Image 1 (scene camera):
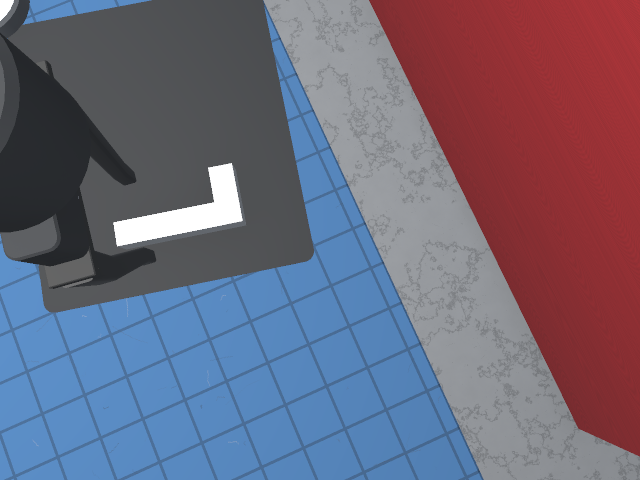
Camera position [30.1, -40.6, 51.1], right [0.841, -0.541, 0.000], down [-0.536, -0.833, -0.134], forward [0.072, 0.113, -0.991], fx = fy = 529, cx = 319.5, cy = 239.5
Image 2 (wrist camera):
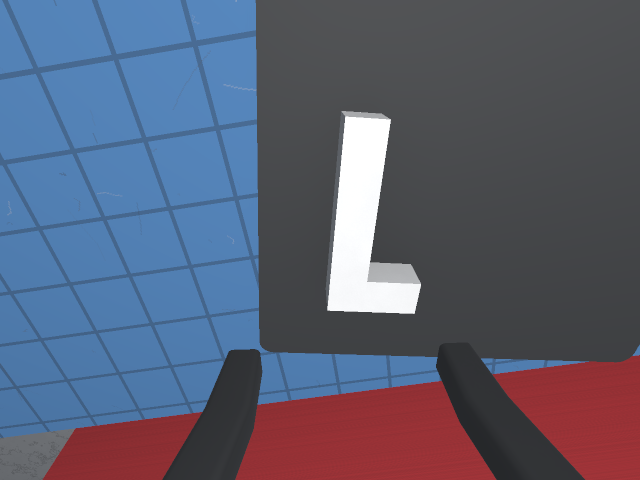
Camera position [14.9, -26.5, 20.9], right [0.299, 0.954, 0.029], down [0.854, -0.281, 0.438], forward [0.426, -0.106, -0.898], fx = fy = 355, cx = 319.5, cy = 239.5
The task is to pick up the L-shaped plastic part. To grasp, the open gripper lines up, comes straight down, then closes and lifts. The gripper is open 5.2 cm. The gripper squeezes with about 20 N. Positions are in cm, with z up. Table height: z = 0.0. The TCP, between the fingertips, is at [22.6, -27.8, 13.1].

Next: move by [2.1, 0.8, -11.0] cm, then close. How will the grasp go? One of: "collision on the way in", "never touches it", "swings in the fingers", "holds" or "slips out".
holds
